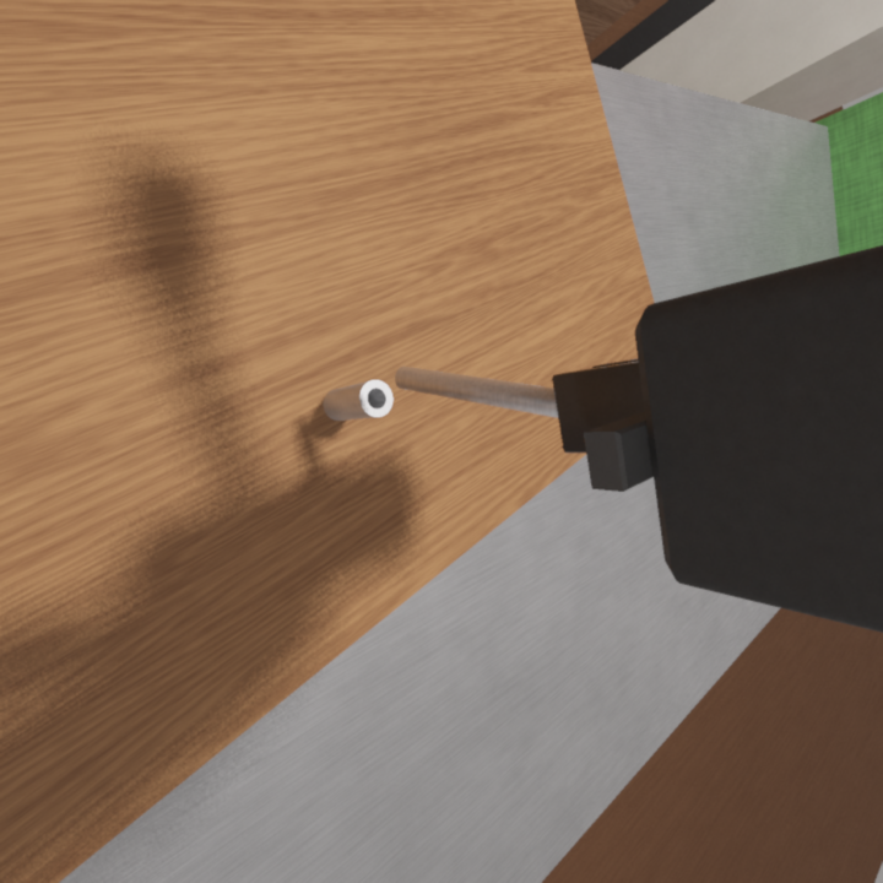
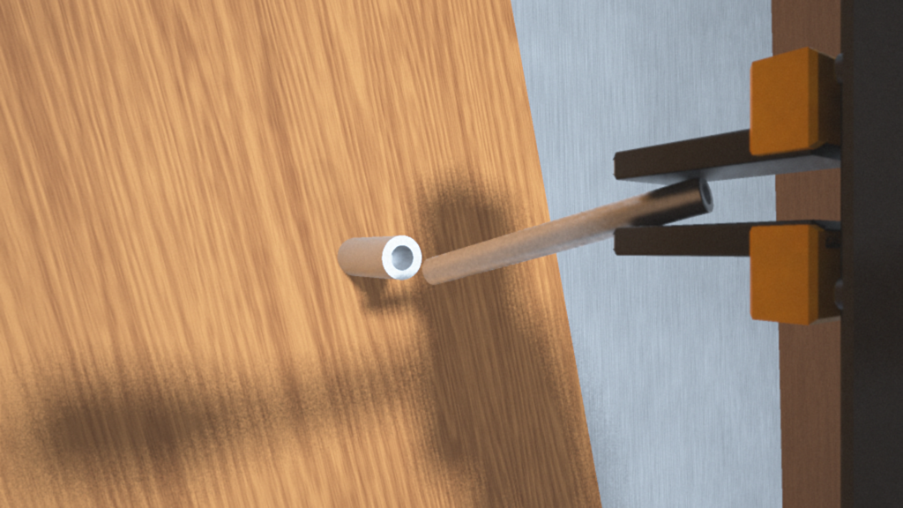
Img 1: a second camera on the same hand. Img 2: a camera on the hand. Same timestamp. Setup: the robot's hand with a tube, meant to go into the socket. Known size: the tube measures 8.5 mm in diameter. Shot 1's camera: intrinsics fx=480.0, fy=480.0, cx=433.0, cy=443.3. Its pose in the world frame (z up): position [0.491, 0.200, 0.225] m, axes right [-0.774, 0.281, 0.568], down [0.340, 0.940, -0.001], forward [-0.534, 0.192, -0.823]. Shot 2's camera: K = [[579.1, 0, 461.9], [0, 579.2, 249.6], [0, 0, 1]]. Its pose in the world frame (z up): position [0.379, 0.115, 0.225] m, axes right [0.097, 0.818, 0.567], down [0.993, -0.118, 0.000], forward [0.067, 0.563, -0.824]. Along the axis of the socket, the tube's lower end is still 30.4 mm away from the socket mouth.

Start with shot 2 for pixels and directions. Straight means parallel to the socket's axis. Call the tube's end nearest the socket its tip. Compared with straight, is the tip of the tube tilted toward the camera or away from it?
The tip is tilted 15° toward the camera.

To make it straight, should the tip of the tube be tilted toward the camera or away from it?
The tip should be tilted 15° away from the camera.

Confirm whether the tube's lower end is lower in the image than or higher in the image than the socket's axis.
Lower

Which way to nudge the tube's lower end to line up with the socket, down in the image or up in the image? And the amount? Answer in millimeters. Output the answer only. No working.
Up, 4.2 mm

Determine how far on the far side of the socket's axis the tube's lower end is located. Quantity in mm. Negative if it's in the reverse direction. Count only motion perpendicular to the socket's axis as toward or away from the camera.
-5.9

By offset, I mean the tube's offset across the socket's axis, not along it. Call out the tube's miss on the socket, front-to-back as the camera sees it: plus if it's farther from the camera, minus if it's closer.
-5.9 mm

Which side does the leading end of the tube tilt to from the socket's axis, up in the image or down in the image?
Down

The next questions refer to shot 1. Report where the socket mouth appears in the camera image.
[376, 398]

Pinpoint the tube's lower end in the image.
[402, 377]

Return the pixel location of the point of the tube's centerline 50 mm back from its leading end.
[520, 397]

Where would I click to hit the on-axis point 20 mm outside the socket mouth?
[400, 394]

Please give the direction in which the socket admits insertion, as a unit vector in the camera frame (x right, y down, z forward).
[-0.57, 0.00, 0.82]

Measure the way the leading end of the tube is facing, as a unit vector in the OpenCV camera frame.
[-0.76, -0.20, 0.61]

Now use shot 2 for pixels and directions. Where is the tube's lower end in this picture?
[432, 271]

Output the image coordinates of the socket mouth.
[402, 257]

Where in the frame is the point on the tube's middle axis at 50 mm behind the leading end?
[571, 232]

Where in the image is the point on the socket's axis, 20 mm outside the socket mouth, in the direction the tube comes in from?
[431, 258]

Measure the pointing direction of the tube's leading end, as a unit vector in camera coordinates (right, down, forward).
[-0.75, 0.23, 0.62]

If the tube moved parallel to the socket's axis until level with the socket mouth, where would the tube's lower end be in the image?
[387, 268]

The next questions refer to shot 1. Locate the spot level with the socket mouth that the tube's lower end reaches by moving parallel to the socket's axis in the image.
[365, 385]

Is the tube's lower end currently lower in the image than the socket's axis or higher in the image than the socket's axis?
Higher
